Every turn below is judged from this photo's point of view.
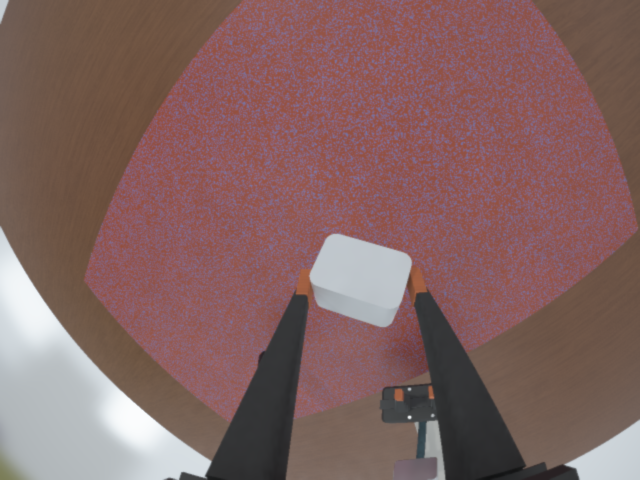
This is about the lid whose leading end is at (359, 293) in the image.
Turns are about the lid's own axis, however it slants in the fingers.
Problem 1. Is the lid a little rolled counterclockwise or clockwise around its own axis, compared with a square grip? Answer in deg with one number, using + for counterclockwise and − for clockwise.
-20
